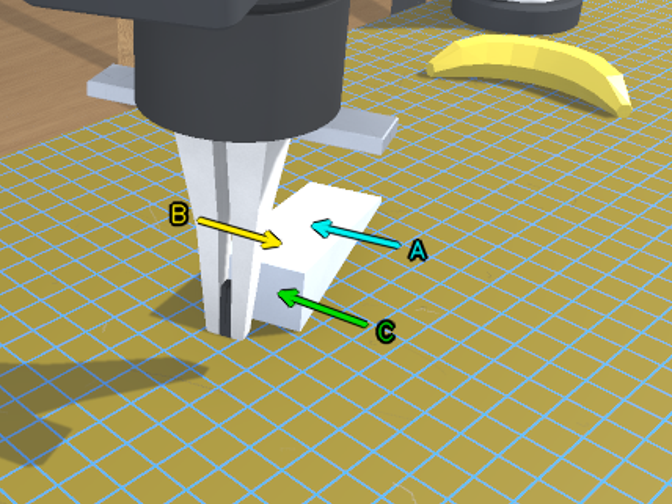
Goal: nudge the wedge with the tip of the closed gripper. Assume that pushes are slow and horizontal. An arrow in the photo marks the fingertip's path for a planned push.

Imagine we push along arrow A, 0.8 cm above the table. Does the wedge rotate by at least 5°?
Yes
